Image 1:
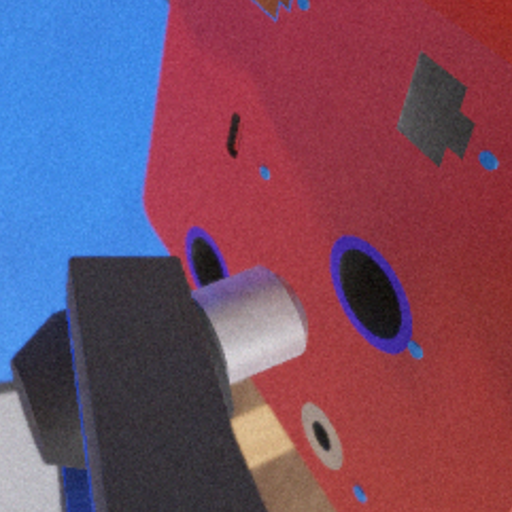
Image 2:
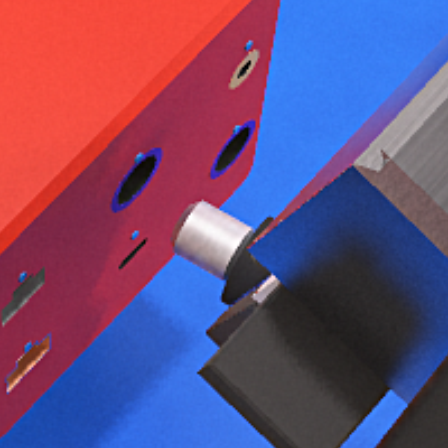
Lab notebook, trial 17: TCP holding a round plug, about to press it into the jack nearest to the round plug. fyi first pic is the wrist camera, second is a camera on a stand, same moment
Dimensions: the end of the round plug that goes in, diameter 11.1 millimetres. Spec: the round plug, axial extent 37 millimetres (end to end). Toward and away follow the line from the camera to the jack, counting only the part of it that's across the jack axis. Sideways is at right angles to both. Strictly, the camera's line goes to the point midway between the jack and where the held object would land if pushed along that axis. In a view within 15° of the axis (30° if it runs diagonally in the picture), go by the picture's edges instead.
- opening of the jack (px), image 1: [368, 293]
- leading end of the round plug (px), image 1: [289, 304]
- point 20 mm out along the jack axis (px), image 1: [238, 334]
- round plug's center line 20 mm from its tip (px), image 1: [150, 360]
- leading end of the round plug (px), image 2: [181, 222]
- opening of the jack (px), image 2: [136, 179]
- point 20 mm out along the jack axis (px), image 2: [219, 242]
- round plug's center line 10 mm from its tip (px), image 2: [227, 248]
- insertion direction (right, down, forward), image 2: [-0.75, -0.60, 0.27]
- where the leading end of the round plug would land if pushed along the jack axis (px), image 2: [133, 186]
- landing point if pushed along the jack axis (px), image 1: [364, 281]
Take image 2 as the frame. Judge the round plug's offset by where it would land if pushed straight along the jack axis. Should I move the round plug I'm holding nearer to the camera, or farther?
I should move it nearer.
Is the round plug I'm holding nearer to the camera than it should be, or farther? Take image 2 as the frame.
It's farther than it should be.
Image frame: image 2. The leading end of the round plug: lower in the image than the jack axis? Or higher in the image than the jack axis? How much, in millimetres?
1.3 mm lower
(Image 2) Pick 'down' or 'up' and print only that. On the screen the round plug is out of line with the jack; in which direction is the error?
down
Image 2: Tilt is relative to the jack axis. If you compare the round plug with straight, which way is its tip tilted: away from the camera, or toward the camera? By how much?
Toward the camera, 3 degrees
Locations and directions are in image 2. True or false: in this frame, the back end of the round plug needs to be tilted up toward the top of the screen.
False
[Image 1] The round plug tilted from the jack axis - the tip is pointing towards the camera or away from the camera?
towards
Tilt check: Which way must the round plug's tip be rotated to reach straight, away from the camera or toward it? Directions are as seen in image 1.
The tip must be rotated 7° away from the camera.
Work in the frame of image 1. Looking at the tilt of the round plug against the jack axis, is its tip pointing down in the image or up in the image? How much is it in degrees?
4° up
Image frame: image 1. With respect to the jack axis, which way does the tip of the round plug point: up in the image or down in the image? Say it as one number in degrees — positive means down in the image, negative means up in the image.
-4
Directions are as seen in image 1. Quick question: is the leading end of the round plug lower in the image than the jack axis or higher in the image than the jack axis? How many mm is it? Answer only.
1.5 mm higher
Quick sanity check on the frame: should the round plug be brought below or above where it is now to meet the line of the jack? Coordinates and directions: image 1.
Below
